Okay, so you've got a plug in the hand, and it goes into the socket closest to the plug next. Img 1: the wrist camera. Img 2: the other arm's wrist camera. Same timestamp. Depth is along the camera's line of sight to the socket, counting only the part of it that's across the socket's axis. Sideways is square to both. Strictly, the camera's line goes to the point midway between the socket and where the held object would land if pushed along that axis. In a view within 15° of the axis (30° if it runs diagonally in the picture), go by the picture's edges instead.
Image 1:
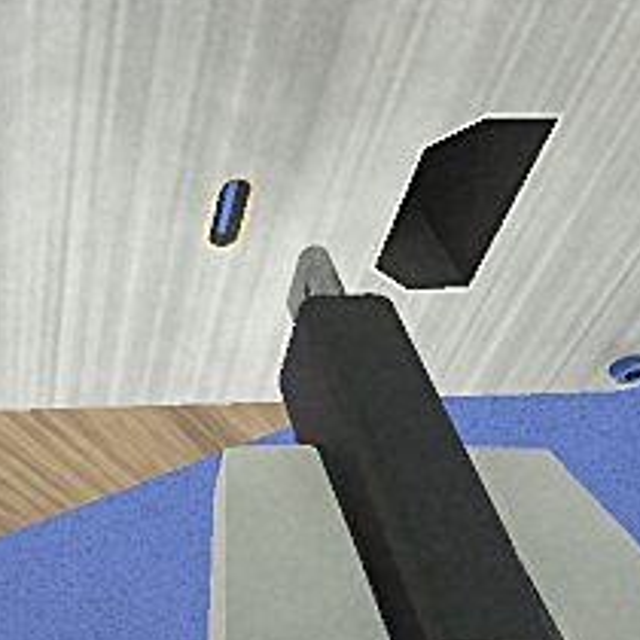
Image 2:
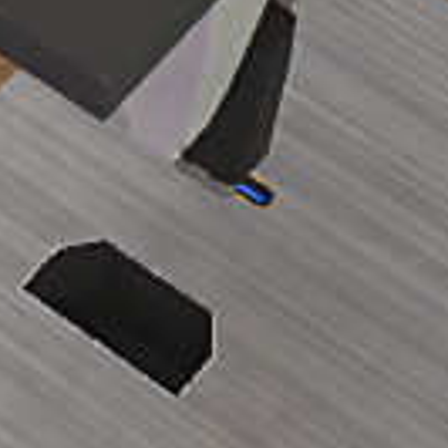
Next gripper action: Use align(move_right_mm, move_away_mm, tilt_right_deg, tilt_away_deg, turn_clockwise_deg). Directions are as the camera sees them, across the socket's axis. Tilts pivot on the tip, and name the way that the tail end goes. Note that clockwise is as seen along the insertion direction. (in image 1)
align(-4.3, -4.2, 1, 2, 2)
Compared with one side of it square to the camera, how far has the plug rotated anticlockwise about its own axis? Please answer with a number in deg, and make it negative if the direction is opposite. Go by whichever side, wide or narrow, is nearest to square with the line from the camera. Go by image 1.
-26
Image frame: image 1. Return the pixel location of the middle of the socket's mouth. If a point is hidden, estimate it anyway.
(229, 213)
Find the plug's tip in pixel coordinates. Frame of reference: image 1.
(305, 277)
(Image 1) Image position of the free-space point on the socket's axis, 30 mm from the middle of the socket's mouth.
(346, 536)
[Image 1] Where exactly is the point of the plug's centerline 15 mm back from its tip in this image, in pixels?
(365, 425)
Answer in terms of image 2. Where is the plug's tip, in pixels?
(203, 177)
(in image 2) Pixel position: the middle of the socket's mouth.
(241, 183)
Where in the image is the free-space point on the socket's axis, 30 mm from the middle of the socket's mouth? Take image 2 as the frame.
(265, 34)
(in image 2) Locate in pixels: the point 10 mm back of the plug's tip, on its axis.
(213, 128)
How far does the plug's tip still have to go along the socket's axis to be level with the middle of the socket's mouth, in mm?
6.3 mm
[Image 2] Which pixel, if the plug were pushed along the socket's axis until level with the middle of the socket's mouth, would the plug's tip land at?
(199, 206)
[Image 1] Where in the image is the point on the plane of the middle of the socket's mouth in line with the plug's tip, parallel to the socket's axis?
(284, 227)
